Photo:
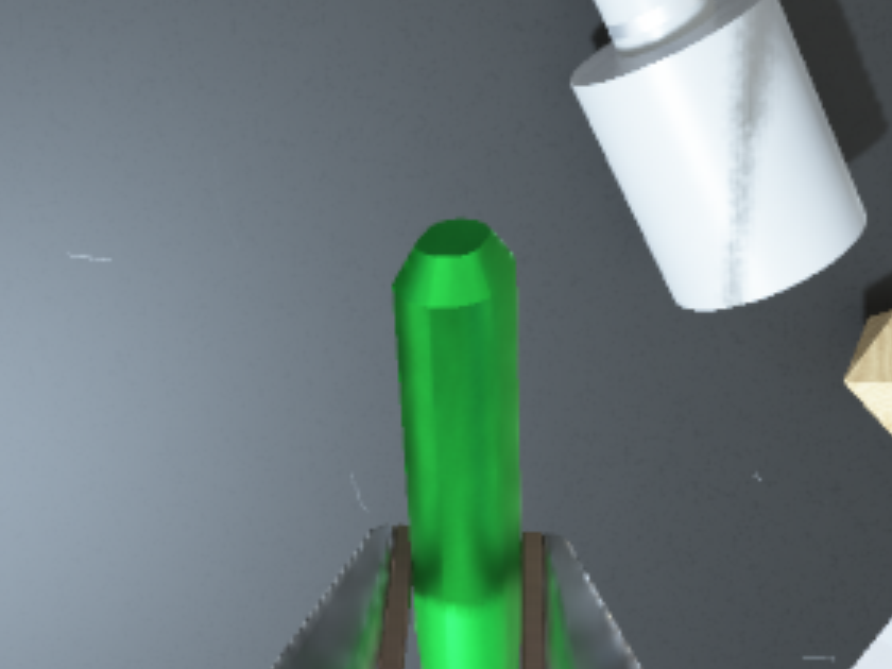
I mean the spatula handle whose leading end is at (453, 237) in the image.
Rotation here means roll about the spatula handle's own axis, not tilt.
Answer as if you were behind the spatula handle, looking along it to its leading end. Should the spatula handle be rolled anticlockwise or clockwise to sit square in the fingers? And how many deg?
Clockwise, 17.2 degrees
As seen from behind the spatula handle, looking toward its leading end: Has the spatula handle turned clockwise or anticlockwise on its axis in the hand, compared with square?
Anticlockwise
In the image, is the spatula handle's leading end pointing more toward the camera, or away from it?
Toward
